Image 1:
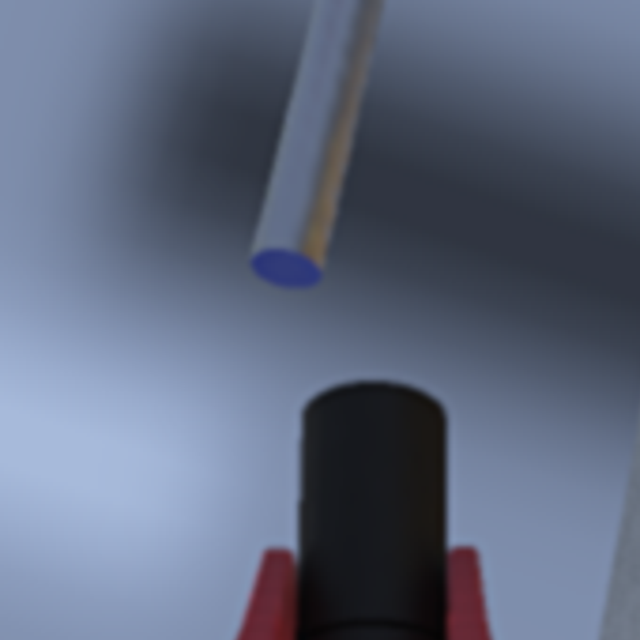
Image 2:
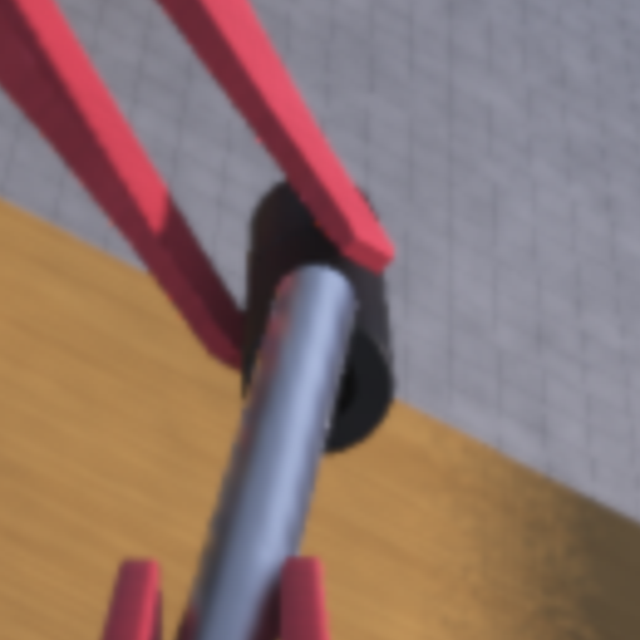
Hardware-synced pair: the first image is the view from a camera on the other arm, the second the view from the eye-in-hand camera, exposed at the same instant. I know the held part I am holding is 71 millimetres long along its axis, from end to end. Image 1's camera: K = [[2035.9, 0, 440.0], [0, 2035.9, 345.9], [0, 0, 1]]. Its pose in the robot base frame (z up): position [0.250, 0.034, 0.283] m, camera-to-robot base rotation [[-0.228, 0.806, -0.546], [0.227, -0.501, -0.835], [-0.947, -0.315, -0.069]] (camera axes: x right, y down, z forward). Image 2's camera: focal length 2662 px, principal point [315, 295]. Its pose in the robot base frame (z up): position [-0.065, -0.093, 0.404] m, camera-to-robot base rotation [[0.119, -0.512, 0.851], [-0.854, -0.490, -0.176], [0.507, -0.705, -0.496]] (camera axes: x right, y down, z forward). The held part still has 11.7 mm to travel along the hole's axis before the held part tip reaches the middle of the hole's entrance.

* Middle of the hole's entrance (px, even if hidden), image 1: [374, 414]
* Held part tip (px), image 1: [286, 268]
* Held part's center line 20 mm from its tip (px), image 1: [324, 110]
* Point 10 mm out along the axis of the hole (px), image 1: [374, 329]
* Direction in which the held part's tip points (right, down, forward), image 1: [-0.16, 0.85, -0.50]
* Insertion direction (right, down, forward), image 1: [0.01, 0.86, -0.51]
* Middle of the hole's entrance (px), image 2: [317, 385]
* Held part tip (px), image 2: [315, 303]
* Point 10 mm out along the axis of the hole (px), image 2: [318, 425]
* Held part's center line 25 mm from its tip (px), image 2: [280, 438]
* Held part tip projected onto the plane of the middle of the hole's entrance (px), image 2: [314, 261]
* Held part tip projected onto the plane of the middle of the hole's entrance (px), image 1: [282, 370]
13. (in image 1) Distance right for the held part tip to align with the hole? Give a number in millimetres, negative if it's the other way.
9.1
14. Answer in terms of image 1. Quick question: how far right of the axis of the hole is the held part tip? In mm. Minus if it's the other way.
-9.1
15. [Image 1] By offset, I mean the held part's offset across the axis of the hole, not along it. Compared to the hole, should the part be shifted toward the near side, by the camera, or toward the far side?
Toward the far side, 8.4 mm.
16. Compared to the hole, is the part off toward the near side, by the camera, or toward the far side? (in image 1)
Toward the near side, 8.4 mm.
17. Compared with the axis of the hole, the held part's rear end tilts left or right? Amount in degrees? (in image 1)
9.9° right
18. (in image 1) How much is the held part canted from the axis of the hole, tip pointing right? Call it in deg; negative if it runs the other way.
-9.9
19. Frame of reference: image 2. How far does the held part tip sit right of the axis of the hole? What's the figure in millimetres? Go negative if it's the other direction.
0.0
